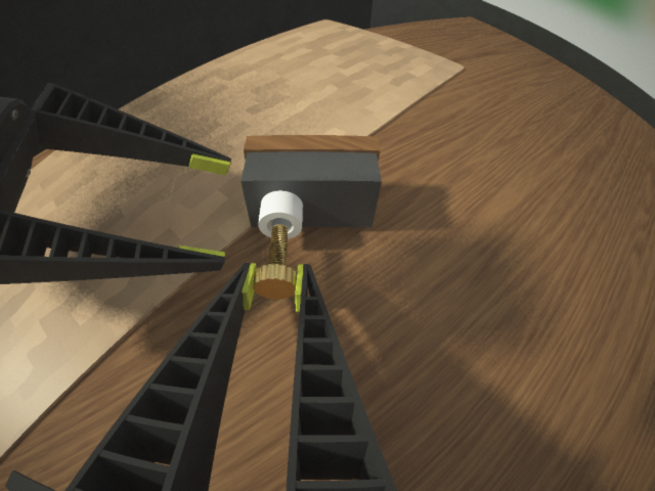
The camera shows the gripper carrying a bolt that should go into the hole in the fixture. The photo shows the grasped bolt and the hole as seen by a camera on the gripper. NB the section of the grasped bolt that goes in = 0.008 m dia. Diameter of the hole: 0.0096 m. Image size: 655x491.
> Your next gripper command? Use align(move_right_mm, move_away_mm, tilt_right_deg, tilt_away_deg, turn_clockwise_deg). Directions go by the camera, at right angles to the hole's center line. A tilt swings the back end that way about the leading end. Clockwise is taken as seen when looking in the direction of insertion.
align(0.0, 0.0, 0, 0, 0)

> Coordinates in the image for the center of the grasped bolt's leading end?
[279, 228]

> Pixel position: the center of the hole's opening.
[280, 226]

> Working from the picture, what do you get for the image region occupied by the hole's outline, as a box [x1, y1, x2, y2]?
[270, 220, 290, 232]

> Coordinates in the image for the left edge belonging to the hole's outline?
[270, 225]

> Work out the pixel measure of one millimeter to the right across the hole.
2.1

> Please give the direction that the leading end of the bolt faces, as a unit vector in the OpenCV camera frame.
[-0.02, -0.80, 0.59]

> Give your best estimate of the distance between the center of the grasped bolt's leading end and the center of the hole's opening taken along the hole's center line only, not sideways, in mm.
1.4

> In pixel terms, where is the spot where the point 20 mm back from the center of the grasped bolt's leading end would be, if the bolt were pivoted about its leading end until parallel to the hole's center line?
[277, 264]

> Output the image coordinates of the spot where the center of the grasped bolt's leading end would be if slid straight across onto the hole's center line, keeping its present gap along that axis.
[279, 228]

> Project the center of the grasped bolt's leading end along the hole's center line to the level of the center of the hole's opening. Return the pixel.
[280, 226]
